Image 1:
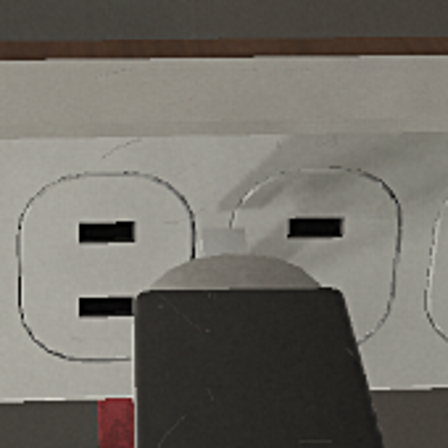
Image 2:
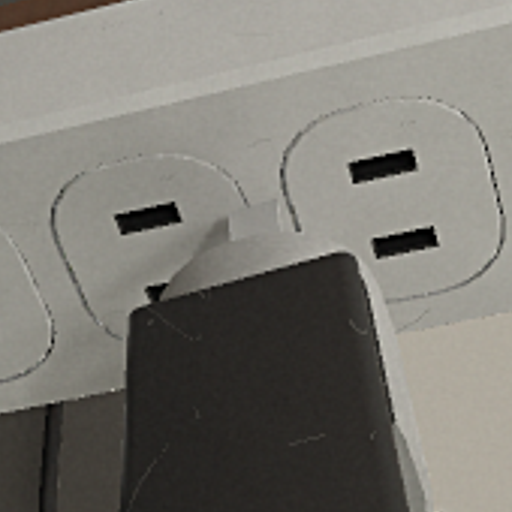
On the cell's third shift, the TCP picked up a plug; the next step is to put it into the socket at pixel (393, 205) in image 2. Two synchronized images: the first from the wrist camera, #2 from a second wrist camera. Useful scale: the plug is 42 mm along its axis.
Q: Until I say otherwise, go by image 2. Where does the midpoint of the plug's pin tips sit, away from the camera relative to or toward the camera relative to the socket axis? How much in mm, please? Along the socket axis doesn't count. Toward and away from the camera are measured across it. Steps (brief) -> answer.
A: Image 2: leading end at (268, 247), socket at (393, 205)
Image 1: leading end at (221, 267), socket at (106, 270)
Let g be the gap along the axis, d the offset away from image 2's camera, and s the offset to the right in image 2
s ≈ -16.4 mm
In image 2 it looks 3.1 mm out along the axis: 0.63 g + 0.78 d + 0.06 s = 3.1
In image 1 it looks 1.2 mm out along the axis: 0.53 g - 0.82 d - 0.21 s = 1.2
Solving: g = 1.7 mm, d = 3.8 mm
=> away, 3.8 mm
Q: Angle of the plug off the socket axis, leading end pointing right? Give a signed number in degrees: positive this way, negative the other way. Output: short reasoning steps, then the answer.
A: Leading end at (268, 247)
10 mm back along its center line: (273, 296)
If it were straight, that would be at (270, 301)
The difference has a component of 4.1 px right
At about 8.21 px/mm, that's 4.1 / 8.21 = 0.5 mm
Its rear end leans asin(0.5 / 10) = 3° that way, so its leading end points left
=> -3
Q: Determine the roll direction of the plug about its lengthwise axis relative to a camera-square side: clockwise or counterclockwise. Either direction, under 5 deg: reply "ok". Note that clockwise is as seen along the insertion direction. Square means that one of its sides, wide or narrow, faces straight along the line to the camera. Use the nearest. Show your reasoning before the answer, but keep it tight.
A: Across its leading end, its midline runs from (245, 254) to (292, 241)
Square to the camera, that would run from (244, 250) to (292, 245)
So it's rolled about 12° counterclockwise
=> counterclockwise
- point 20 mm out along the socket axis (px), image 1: (114, 351)
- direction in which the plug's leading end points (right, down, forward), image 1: [-0.01, -0.44, 0.90]
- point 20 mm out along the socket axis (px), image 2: (411, 315)
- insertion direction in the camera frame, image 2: [0.03, -0.52, 0.86]
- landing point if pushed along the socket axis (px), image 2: (268, 239)
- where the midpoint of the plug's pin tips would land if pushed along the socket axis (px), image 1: (220, 261)
